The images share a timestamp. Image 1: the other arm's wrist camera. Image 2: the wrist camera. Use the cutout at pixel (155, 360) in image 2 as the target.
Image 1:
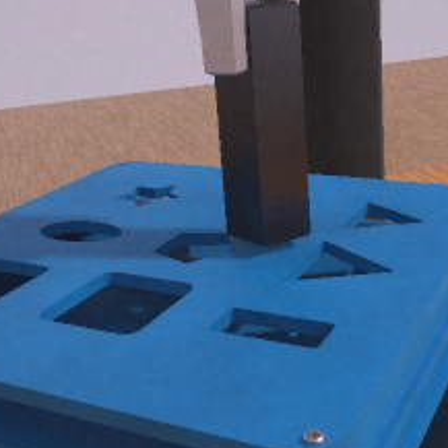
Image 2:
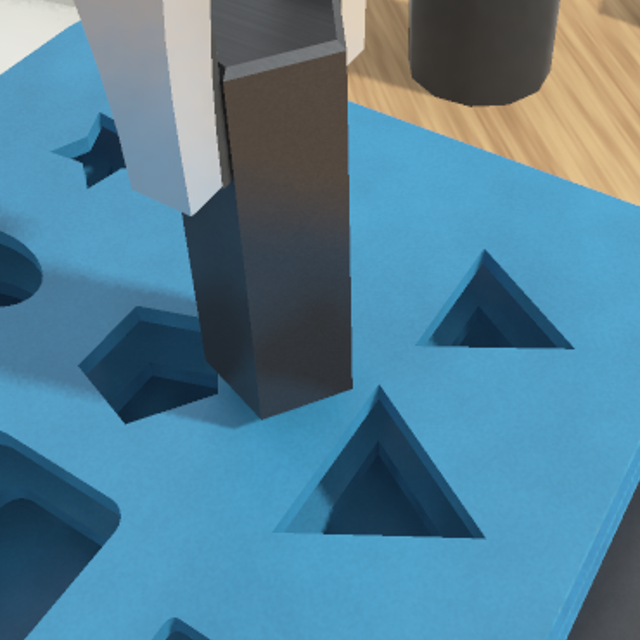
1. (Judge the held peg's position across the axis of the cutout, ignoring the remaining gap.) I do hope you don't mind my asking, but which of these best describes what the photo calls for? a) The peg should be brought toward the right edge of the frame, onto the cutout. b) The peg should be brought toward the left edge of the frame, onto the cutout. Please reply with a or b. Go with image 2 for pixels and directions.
b
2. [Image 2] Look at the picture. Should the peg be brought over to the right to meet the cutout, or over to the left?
left
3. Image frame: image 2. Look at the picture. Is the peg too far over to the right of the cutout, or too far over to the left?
right
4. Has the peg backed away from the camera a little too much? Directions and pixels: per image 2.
No
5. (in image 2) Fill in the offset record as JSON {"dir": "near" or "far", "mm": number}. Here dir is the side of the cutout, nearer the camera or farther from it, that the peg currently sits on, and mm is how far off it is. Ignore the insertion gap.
{"dir": "near", "mm": 7.6}
